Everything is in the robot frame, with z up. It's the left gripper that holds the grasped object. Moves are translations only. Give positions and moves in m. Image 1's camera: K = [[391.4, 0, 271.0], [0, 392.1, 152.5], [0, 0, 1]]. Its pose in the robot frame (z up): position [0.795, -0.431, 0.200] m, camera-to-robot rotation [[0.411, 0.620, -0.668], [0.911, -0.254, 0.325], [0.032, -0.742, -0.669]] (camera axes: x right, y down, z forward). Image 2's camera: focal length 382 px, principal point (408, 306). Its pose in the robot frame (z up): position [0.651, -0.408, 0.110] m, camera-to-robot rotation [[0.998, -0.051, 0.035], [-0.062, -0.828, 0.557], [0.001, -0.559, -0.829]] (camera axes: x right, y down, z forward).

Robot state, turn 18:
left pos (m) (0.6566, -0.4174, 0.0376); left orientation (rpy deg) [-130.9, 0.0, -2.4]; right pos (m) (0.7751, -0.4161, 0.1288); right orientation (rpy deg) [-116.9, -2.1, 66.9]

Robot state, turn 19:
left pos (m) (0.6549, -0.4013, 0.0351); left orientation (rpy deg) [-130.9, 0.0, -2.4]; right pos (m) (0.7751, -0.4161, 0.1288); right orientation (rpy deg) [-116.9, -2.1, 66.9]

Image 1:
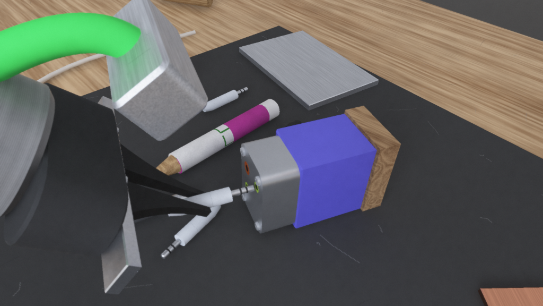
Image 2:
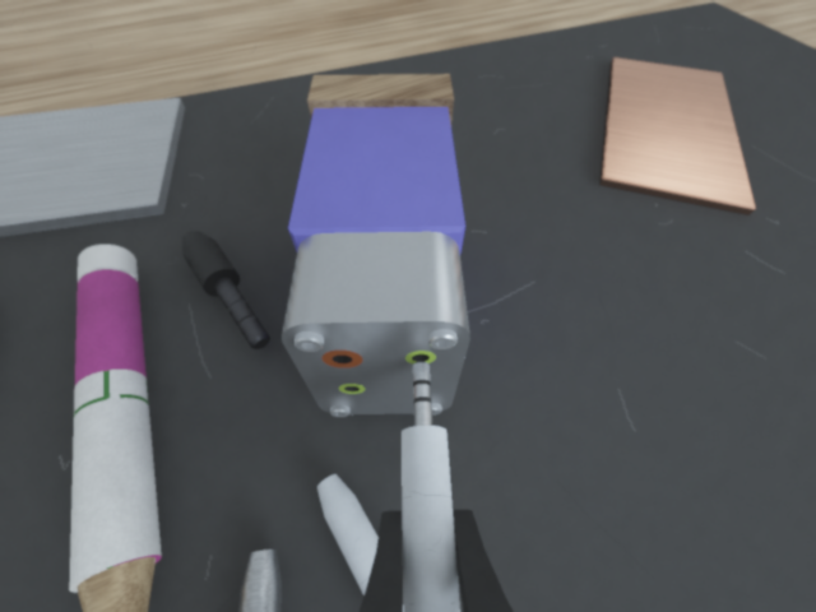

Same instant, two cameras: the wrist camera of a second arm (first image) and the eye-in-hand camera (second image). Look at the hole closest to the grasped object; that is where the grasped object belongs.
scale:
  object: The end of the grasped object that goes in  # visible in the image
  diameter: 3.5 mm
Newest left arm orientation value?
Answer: [-130.9, 0.0, -2.4]
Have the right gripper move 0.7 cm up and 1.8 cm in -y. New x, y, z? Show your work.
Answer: Now at (0.7751, -0.4161, 0.1288)
Move by (0.0000, -0.0180, 0.0070)
x: 0.7751 + 0.0000 = 0.7751
y: -0.4161 - 0.0180 = -0.4341
z: 0.1288 + 0.0070 = 0.1358
Final answer: (0.7751, -0.4341, 0.1358)
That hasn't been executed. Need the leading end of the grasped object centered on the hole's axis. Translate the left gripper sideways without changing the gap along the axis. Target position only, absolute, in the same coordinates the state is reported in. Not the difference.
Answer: (0.6549, -0.4013, 0.0351)
